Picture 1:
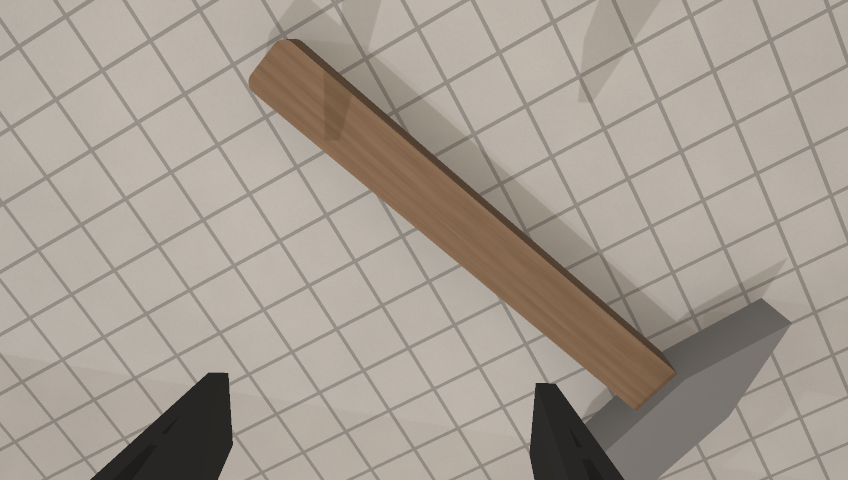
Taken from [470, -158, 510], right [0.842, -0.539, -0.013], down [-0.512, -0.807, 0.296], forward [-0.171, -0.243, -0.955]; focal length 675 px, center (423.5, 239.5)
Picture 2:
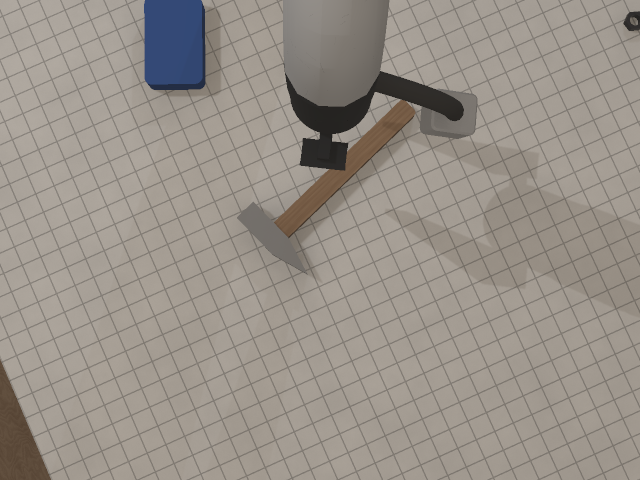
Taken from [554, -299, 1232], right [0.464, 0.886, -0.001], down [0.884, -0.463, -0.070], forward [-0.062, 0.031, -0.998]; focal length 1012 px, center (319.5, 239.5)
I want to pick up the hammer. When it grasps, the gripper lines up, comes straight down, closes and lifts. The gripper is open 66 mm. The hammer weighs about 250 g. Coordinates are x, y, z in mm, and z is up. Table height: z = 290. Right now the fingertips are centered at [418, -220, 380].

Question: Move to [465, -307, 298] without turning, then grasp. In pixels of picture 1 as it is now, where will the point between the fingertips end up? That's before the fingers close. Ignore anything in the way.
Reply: [645, 409]

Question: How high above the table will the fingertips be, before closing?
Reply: 8 mm

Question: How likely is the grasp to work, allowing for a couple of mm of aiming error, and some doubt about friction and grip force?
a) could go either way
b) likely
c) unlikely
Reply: b
